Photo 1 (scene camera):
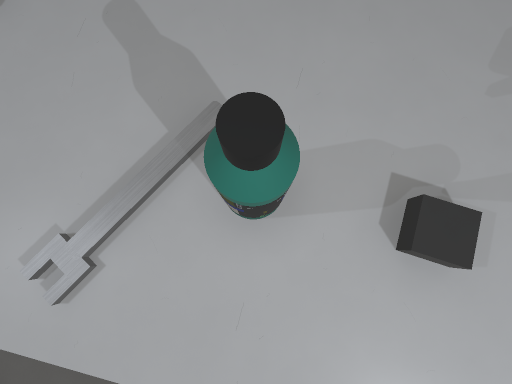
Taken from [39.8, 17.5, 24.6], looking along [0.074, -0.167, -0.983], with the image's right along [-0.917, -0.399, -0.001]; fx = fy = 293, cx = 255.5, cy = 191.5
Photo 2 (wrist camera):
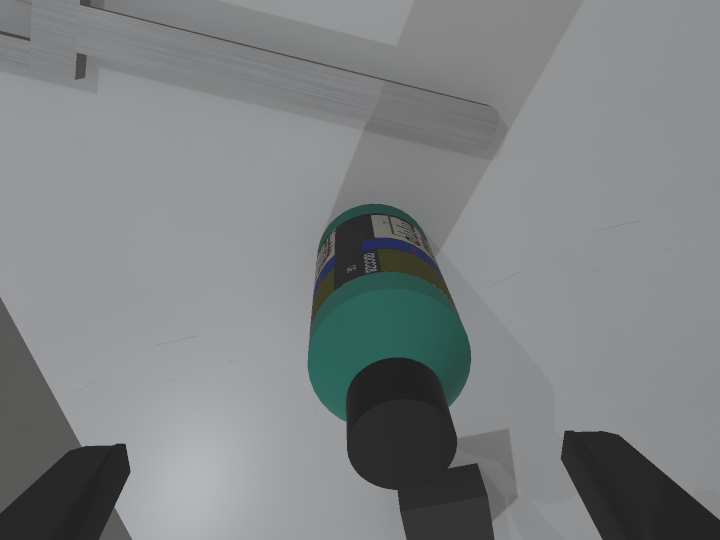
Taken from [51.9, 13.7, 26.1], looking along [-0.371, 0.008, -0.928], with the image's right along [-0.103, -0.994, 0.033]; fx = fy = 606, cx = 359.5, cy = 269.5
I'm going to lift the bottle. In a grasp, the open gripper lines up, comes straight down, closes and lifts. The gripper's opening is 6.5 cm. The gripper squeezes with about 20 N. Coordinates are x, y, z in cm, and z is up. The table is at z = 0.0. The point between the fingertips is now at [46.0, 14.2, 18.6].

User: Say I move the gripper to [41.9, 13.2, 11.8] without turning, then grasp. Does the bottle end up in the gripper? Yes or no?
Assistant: Yes
